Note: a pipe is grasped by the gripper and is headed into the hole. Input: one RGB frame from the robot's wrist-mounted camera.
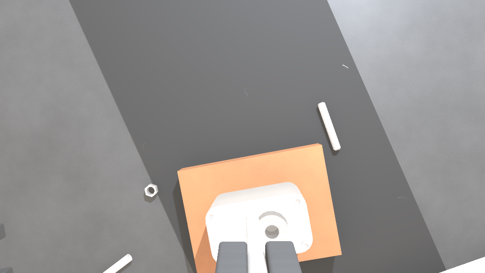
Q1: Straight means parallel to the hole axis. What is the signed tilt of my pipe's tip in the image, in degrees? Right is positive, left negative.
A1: -2.8°

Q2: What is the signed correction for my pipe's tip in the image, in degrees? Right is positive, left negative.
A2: 2.8°

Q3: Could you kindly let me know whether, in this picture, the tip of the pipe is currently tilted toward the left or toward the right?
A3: The tip is tilted toward the left.

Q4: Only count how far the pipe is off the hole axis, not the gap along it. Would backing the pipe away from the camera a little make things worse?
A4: No

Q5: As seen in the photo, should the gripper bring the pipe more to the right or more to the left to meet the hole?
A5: It should bring it more to the right.

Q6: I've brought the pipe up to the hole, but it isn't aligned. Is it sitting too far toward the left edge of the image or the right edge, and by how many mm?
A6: The left edge, 11 mm

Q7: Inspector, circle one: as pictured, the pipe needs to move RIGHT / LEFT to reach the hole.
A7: Right
